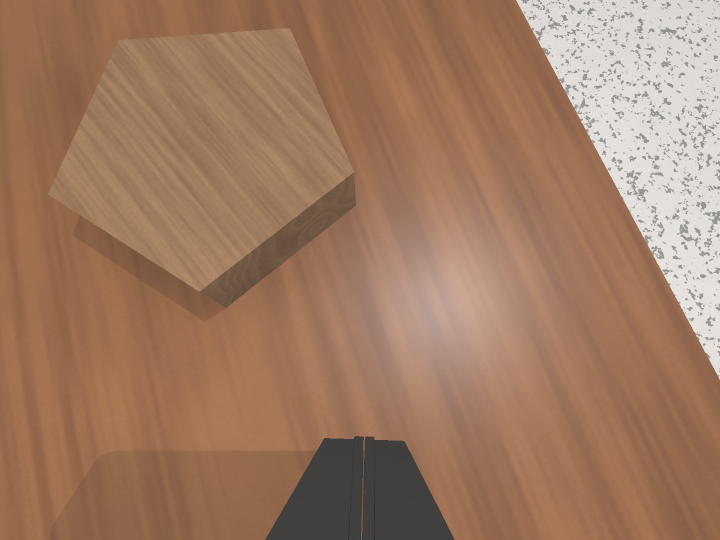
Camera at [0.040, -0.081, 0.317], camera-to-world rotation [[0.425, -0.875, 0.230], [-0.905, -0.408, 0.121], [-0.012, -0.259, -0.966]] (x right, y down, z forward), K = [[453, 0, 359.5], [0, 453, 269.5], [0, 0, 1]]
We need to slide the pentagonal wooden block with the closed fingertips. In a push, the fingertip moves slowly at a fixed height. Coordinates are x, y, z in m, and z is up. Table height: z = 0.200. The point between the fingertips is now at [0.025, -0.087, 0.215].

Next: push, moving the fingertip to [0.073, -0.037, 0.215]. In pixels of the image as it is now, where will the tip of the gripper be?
[259, 182]

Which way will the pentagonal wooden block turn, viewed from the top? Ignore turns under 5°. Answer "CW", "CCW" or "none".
CCW
